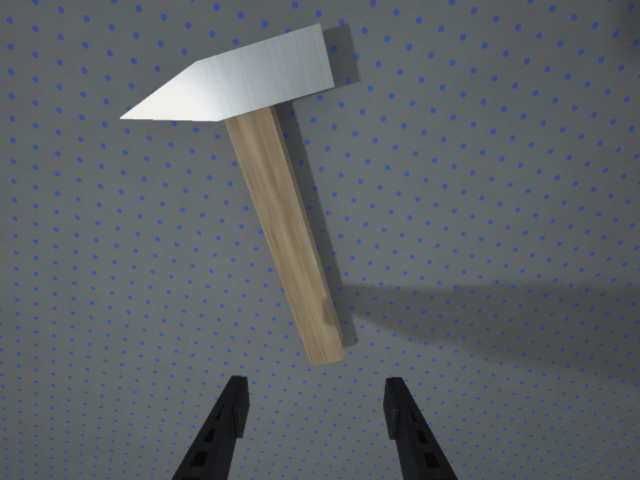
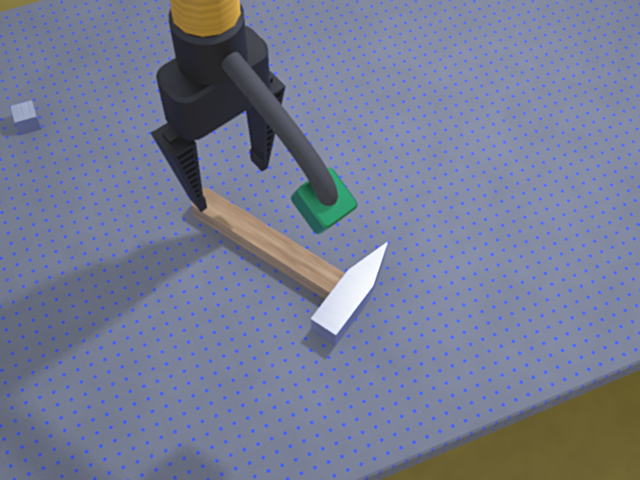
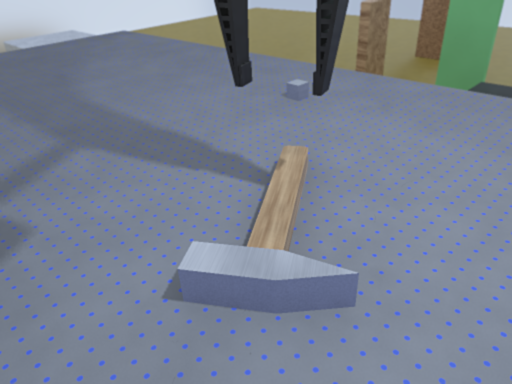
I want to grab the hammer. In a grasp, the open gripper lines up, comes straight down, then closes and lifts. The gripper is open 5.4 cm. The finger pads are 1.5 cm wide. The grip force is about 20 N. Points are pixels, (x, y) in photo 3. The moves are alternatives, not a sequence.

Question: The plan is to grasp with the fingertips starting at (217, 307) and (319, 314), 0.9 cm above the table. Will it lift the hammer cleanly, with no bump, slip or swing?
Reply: No.

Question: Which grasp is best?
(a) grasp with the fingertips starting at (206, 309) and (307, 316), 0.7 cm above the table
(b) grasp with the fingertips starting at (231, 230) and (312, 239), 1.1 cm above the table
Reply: (b)

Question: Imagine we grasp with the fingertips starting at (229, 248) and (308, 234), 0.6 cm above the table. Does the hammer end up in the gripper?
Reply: Yes.

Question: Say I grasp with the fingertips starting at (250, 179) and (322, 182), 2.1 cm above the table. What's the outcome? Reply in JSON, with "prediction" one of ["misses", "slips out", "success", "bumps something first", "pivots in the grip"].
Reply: {"prediction": "misses"}

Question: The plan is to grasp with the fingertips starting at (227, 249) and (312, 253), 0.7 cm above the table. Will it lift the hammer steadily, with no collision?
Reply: Yes.
